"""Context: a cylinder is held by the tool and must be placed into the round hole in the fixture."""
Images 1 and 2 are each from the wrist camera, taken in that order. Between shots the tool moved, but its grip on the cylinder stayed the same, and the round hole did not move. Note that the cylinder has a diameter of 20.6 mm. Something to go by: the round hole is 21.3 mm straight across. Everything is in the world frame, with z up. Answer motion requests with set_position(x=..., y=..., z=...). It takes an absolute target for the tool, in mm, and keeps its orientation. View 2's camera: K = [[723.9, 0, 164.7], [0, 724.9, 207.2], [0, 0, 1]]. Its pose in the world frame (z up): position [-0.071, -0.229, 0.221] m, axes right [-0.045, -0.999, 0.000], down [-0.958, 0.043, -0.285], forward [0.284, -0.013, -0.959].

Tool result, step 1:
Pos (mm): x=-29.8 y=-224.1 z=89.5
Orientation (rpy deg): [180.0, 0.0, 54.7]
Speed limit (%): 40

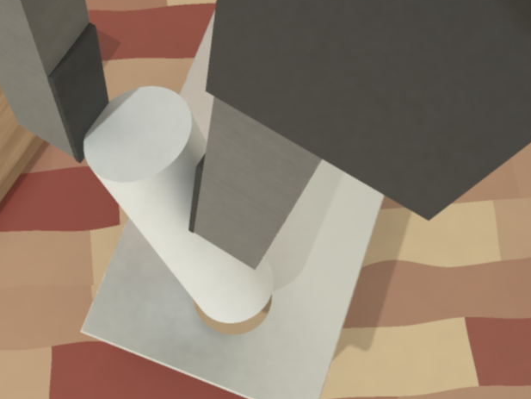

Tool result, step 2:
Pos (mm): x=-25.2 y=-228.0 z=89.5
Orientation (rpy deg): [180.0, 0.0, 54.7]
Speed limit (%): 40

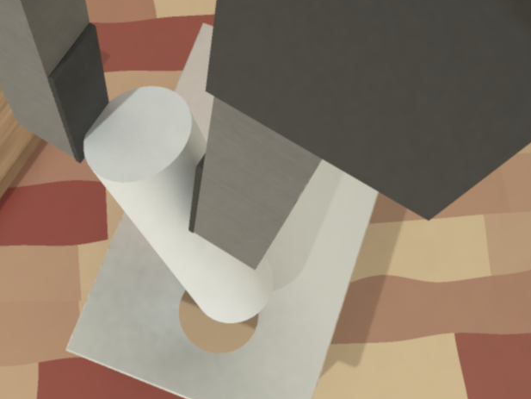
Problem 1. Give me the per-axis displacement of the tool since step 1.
x=4.6 y=-3.9 z=0.0
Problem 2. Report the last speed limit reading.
40%
